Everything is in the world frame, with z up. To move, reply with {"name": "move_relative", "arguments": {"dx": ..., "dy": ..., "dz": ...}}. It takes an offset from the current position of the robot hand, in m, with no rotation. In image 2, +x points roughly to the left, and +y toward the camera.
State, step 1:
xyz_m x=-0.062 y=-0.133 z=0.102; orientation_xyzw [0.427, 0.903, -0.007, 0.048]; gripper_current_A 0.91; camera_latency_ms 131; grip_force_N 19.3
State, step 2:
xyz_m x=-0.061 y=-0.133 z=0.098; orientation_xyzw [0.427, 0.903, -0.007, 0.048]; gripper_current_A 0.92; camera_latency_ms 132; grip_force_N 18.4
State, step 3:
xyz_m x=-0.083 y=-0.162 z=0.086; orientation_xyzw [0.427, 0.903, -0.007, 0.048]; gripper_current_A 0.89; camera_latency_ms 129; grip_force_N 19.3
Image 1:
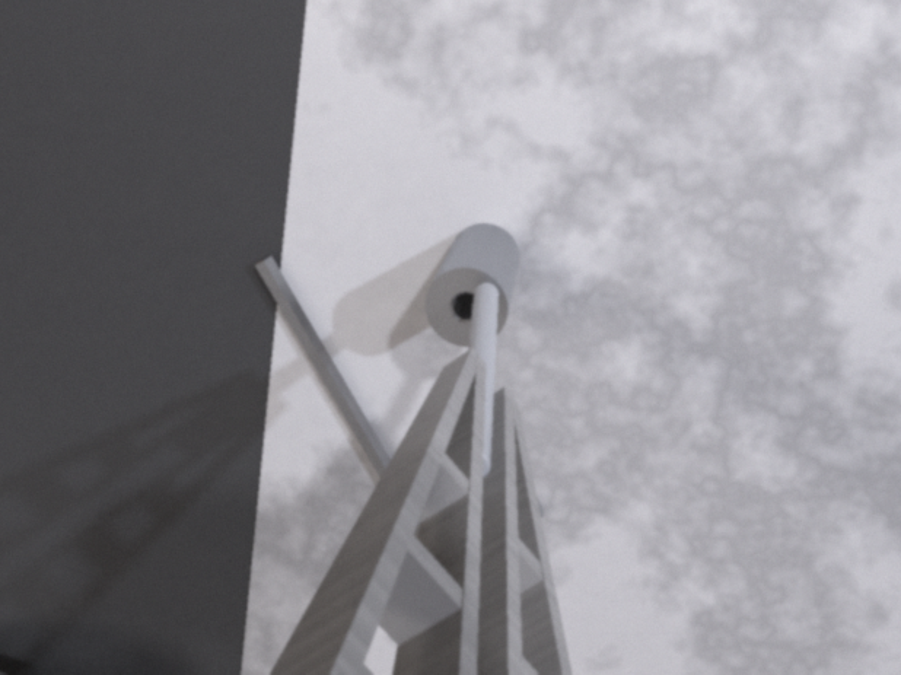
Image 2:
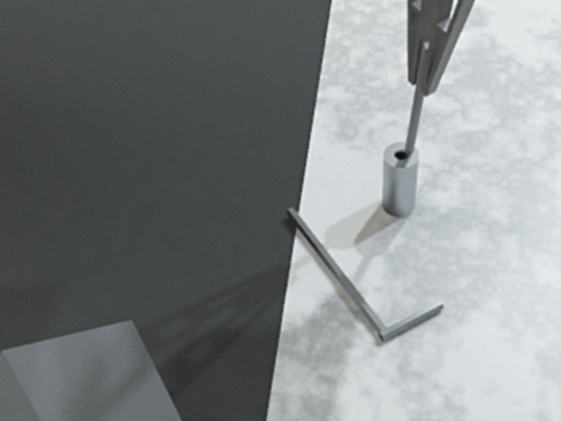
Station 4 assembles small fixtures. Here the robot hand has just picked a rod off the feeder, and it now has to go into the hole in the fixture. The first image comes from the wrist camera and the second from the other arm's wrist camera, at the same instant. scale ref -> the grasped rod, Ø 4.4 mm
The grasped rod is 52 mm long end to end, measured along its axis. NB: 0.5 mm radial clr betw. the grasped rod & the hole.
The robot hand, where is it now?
x=-0.083 y=-0.162 z=0.086
